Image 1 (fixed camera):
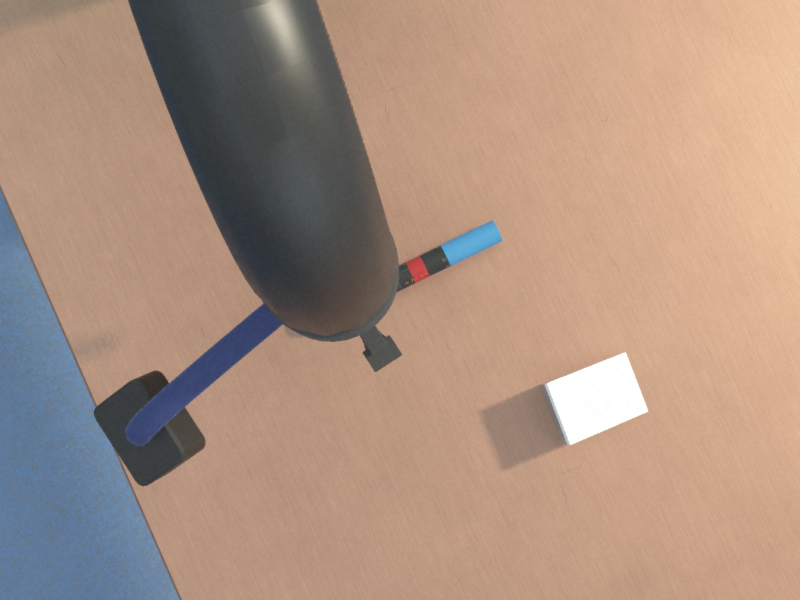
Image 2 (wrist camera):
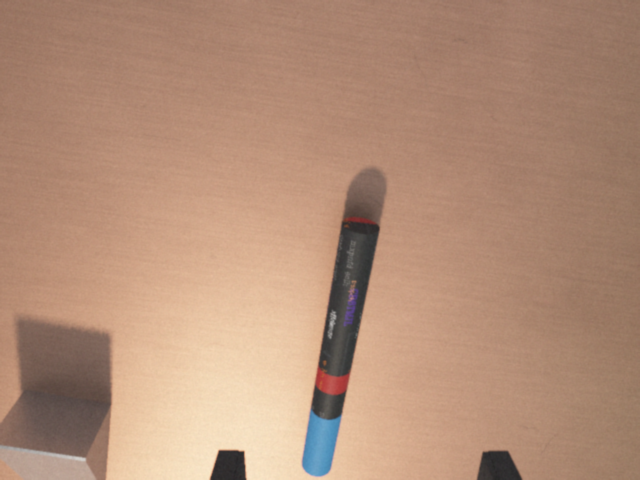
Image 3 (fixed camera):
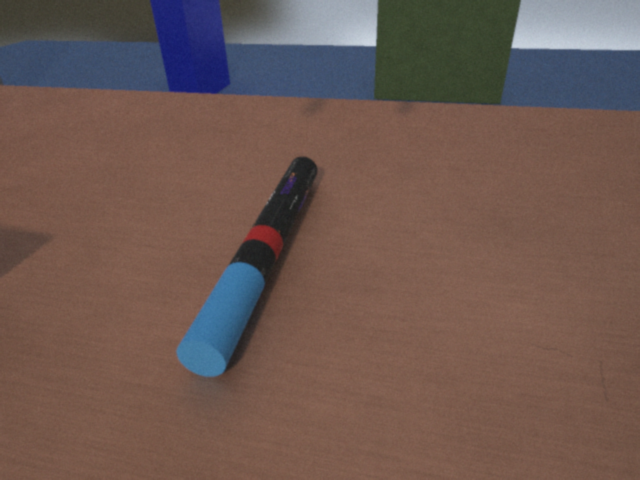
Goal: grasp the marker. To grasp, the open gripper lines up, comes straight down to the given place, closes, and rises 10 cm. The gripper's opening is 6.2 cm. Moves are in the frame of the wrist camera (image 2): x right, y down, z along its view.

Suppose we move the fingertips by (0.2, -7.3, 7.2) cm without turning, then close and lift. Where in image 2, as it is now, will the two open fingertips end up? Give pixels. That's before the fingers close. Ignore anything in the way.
(277, 208) and (430, 210)

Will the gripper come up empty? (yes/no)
yes
